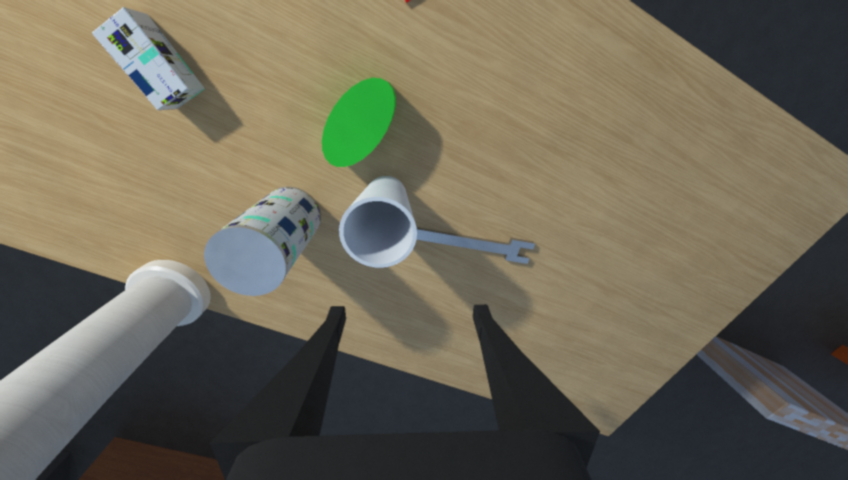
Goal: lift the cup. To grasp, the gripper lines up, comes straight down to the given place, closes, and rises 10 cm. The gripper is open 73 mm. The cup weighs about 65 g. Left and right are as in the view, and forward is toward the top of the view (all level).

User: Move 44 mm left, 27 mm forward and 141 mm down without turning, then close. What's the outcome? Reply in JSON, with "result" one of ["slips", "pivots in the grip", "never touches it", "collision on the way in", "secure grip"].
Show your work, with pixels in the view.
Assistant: Open fingertips: (322, 195) and (401, 195)
Their height above the table: 74 mm
Way in: a finger hits the cup at (403, 212).
Answer: {"result": "collision on the way in"}
